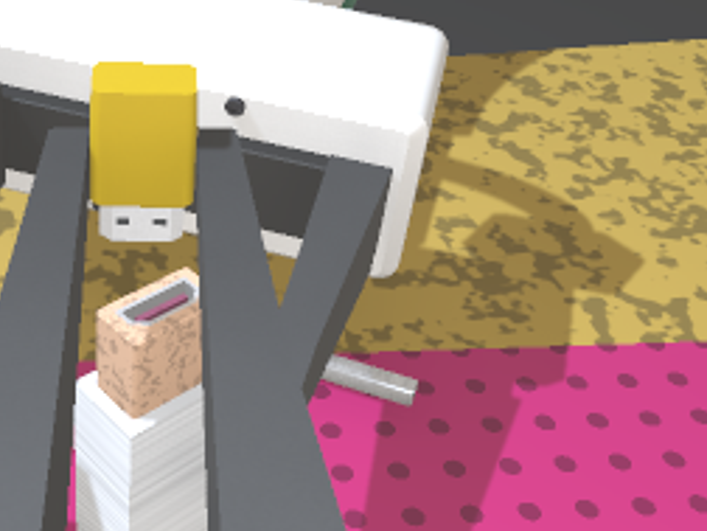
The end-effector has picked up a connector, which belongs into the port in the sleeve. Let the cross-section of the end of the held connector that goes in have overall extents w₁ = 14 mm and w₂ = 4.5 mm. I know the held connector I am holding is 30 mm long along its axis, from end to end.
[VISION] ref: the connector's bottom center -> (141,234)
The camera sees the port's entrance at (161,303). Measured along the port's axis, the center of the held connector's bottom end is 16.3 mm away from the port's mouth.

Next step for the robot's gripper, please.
Roll the connector 38.8° counterclockwise, as seen from its rear end. Move the connector 4.0 mm right and 1.6 mm away from the camera. Then slide it straight in.
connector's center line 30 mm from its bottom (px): (144,78)
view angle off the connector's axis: 53.5°
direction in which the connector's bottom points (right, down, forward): [-0.03, 0.84, 0.55]
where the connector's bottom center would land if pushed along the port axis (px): (139,308)
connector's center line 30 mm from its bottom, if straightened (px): (144,78)
